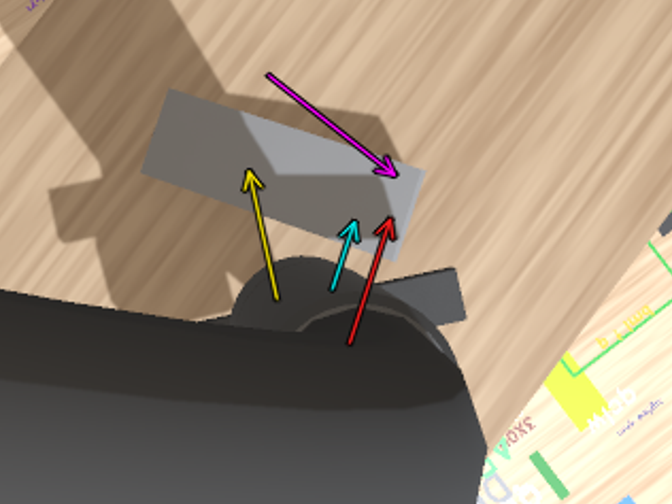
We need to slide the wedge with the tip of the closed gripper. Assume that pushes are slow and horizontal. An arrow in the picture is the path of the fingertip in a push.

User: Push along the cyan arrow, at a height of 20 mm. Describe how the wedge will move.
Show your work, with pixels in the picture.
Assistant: The push goes from [332, 289] to [354, 222].
In the picture, it goes mostly up.
The center of mass is at [310, 183].
The push's line passes right of the center of mass.
Pushing up, right of the center of mass, turns it counterclockwise.
Answer: It slides, and turns counterclockwise by about 15° (seen from above).
